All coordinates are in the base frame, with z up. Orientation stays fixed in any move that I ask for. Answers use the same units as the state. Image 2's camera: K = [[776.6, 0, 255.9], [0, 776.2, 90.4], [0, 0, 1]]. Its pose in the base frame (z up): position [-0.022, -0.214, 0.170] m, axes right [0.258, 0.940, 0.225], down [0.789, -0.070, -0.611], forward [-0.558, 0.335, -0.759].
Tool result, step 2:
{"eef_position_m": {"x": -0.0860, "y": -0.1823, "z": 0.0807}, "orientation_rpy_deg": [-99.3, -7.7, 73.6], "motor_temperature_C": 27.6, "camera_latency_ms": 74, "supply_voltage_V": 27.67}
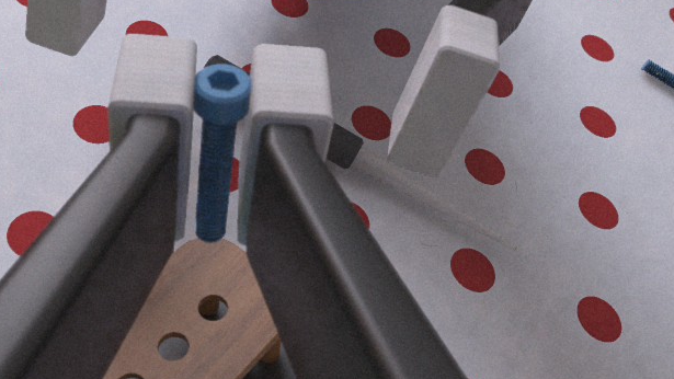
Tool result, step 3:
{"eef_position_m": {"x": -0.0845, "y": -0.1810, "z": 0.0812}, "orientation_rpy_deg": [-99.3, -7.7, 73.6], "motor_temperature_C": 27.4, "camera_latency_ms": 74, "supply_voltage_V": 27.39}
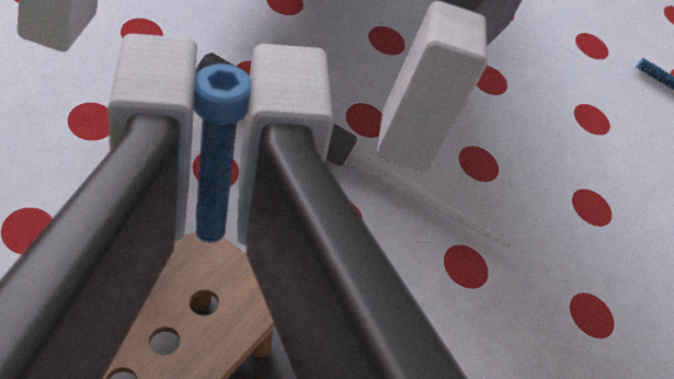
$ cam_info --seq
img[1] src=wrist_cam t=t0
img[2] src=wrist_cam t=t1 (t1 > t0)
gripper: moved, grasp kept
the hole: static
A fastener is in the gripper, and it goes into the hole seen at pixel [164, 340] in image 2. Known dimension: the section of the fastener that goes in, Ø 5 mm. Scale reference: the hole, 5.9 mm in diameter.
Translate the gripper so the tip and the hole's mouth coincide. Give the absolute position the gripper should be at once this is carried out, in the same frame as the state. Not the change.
{"x": -0.0799, "y": -0.1846, "z": 0.0479}

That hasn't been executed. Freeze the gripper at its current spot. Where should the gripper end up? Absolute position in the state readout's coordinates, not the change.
{"x": -0.0845, "y": -0.1810, "z": 0.0812}
